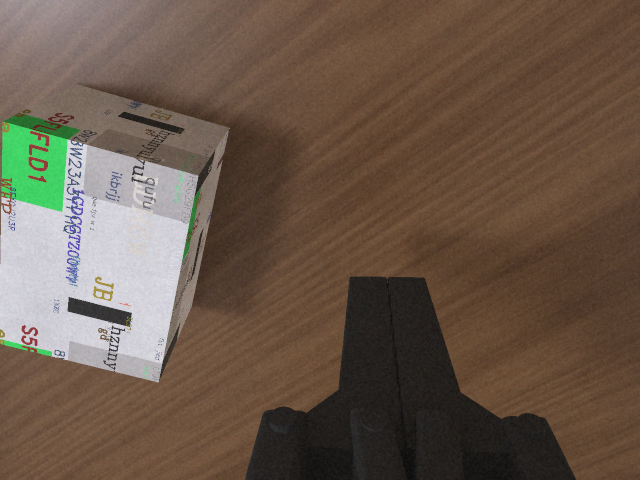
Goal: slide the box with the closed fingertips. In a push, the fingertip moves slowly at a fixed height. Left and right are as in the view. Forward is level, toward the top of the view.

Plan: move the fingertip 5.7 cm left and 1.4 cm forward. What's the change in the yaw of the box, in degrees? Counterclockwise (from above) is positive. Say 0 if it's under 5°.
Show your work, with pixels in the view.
The push goes from (386, 298) to (153, 243).
In the view, it goes mostly left.
The center of mass is at (116, 233). Projected to the push's height, it's at (99, 254).
The push's line passes above the center of mass.
Pushing left, above the center of mass, turns it counterclockwise.
Answer: 17

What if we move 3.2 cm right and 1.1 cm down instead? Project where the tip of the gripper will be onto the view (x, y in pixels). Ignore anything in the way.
(505, 278)
